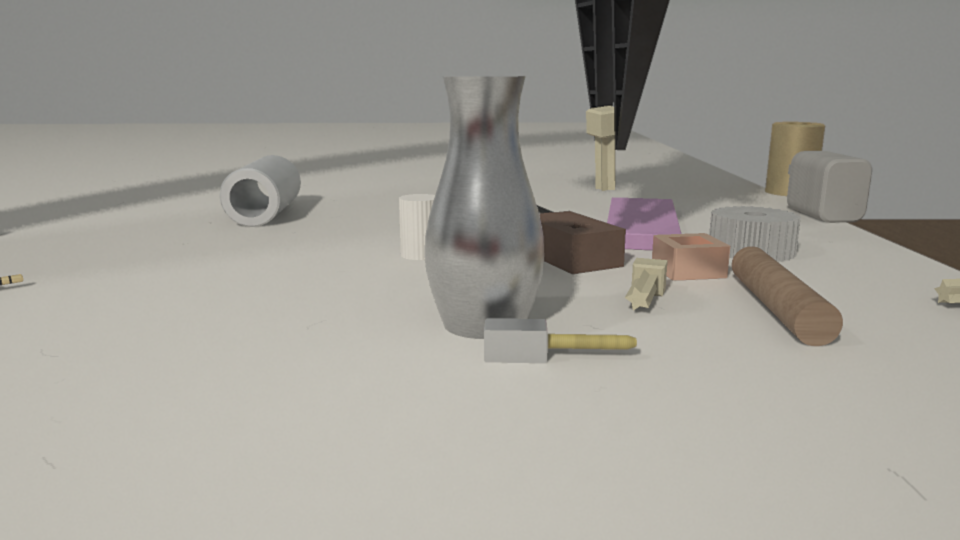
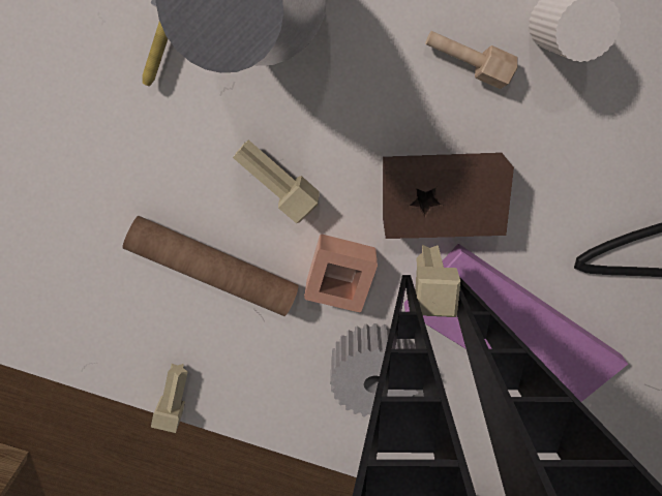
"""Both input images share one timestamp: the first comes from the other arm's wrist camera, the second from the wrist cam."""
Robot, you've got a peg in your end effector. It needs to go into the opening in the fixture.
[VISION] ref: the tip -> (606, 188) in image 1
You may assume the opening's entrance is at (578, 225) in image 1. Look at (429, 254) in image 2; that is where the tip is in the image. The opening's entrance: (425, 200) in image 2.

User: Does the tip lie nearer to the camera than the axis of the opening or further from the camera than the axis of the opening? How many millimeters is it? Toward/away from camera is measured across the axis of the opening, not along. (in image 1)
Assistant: 8.2 mm further

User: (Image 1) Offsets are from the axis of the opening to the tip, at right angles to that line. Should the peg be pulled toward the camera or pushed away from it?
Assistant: pulled

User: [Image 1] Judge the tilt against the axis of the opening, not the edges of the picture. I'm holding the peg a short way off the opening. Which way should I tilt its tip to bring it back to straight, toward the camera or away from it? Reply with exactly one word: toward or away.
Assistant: toward

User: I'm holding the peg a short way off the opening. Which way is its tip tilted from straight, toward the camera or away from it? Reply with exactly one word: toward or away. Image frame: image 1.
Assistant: away

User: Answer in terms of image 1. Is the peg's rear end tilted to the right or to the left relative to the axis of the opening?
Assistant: left

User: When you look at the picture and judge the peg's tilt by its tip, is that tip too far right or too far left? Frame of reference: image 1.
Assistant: The tip is too far right.

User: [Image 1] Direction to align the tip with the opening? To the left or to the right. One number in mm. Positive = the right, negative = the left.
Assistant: -12.5

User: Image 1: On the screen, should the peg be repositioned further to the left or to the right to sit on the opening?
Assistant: It should be repositioned further to the left.

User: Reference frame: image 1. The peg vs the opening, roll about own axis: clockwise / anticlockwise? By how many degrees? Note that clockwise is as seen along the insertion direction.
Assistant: 2.8° clockwise

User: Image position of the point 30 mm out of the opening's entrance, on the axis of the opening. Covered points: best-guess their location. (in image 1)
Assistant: (580, 161)

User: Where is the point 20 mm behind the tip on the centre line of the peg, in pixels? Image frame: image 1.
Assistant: (605, 146)

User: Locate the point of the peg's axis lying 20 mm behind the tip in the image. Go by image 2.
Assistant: (433, 276)

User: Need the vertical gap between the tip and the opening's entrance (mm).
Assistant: 16.5

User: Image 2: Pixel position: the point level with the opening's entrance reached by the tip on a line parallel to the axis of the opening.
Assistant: (423, 235)

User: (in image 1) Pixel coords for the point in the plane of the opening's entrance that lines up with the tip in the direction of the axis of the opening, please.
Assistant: (604, 222)
